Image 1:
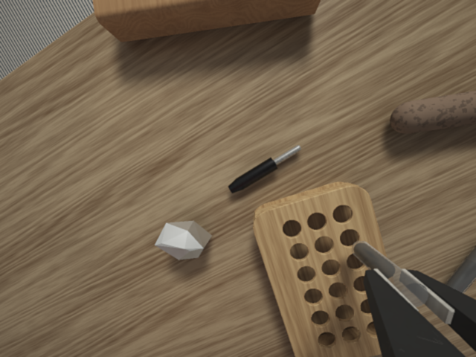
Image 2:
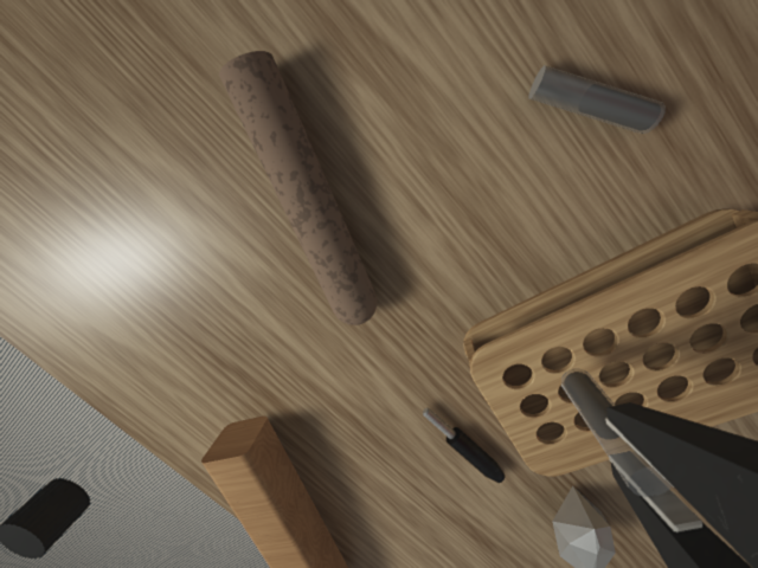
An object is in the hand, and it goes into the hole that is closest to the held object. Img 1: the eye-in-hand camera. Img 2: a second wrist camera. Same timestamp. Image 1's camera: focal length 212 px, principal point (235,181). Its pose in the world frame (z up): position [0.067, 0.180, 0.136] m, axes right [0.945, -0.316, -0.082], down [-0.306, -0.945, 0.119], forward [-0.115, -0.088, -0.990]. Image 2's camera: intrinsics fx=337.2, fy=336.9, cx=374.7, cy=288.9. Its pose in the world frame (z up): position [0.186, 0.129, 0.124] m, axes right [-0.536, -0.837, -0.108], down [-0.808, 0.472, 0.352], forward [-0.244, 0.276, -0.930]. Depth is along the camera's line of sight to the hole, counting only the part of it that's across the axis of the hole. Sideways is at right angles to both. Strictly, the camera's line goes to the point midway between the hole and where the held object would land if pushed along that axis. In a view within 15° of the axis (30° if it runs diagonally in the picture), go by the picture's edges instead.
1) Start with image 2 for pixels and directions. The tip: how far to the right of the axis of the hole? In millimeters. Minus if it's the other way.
0.7
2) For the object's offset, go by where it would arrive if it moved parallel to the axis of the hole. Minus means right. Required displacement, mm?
0.7 mm
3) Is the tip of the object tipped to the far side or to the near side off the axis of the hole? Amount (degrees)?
0 degrees
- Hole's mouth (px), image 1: (349,238)
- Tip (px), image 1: (359,248)
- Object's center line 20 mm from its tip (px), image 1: (384,269)
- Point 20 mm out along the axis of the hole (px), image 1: (369,255)
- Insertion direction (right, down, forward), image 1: [0.08, -0.12, 0.99]
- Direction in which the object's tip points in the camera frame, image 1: [0.08, -0.12, 0.99]
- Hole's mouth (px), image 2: (558,360)
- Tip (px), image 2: (574,379)
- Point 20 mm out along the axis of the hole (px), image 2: (585,398)
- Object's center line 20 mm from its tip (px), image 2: (609,425)
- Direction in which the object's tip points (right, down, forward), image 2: [0.11, -0.35, 0.93]
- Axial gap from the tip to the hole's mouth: 11.2 mm
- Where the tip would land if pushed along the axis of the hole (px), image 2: (560,359)
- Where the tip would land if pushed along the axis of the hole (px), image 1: (349,239)
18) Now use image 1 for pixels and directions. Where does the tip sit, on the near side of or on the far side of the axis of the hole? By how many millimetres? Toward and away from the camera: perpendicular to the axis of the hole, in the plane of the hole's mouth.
0.6 mm to the far side
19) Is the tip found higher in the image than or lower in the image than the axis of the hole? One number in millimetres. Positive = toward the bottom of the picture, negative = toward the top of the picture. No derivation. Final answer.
0.5
